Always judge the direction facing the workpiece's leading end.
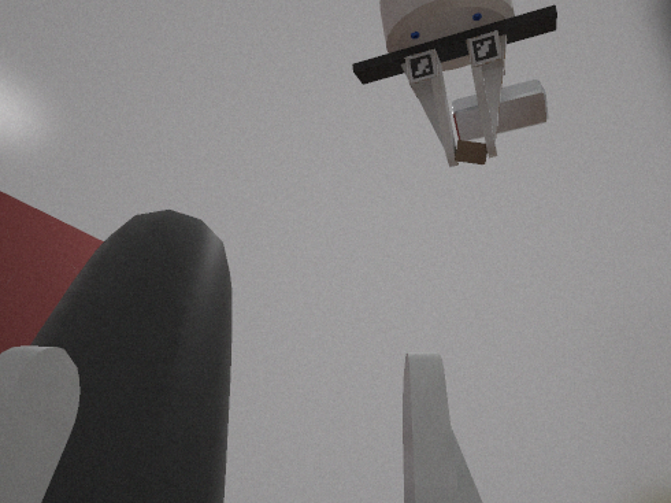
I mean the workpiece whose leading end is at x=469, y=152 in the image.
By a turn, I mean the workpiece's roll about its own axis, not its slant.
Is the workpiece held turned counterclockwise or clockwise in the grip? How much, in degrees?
Clockwise, 21 degrees

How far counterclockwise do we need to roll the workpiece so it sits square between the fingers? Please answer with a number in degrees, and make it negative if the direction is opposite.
+21
